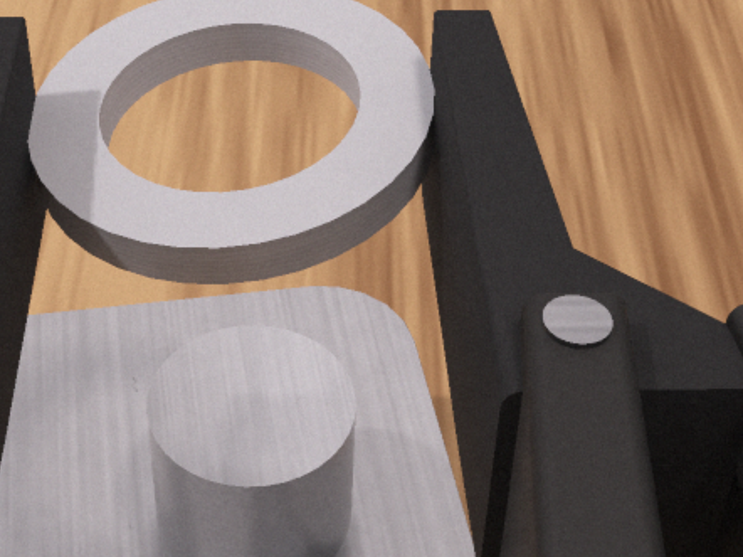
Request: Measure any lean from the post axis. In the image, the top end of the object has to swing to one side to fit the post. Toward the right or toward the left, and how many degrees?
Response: Toward the right, 5°
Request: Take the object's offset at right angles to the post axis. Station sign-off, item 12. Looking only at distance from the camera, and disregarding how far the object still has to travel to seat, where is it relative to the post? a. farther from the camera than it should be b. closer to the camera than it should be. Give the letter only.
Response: b
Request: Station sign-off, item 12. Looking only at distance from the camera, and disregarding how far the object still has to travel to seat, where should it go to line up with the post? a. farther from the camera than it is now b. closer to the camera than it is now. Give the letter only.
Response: a
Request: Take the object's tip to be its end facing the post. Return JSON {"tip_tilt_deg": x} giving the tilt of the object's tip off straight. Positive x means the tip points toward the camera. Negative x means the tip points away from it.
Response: {"tip_tilt_deg": -2}
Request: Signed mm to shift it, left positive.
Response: -1 mm
